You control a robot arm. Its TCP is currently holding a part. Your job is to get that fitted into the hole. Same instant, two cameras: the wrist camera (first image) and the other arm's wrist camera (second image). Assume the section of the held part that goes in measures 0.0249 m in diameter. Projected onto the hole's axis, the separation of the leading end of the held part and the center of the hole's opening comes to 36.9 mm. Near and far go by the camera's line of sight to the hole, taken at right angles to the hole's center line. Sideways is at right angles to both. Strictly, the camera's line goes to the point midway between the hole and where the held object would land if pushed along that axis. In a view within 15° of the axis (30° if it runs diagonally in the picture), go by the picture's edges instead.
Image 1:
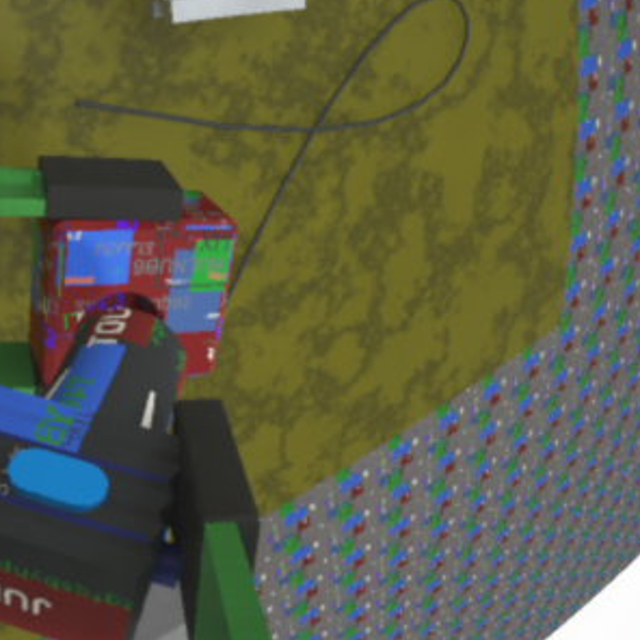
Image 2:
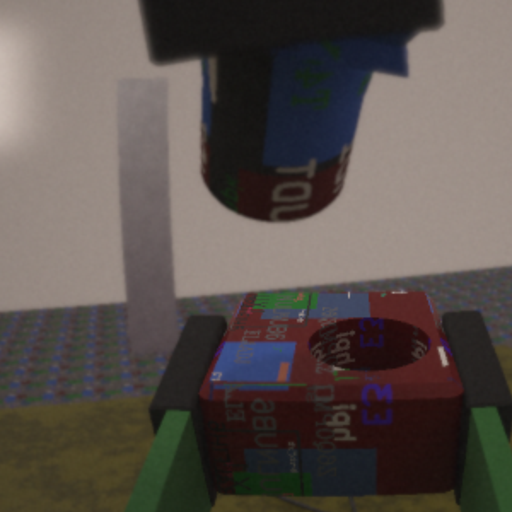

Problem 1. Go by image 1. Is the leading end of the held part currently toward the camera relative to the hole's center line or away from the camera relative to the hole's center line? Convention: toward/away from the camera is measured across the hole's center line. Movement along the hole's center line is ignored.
Toward

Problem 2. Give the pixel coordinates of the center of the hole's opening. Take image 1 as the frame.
(119, 334)

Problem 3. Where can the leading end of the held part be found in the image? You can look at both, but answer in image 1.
(131, 353)

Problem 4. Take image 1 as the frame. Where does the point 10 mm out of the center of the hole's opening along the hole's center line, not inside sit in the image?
(130, 353)

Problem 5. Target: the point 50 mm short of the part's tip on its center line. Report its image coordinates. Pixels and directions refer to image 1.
(54, 534)

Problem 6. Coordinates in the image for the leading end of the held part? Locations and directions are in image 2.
(272, 172)

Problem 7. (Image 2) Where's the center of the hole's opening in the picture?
(369, 342)

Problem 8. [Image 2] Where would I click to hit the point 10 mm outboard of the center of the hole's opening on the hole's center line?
(369, 296)

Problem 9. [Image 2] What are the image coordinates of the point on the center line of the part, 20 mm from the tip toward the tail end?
(284, 75)

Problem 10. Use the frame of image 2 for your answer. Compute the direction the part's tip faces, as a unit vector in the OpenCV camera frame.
[-0.18, 0.66, 0.73]

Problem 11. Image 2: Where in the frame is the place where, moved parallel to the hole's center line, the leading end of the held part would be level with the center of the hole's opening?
(283, 365)

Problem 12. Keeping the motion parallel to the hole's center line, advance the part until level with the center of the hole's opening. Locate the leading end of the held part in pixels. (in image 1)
(88, 279)

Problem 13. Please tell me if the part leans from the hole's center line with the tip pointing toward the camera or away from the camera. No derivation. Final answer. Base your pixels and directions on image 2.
Away

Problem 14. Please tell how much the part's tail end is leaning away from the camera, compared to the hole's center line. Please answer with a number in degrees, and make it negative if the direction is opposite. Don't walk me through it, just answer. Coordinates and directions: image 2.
-32
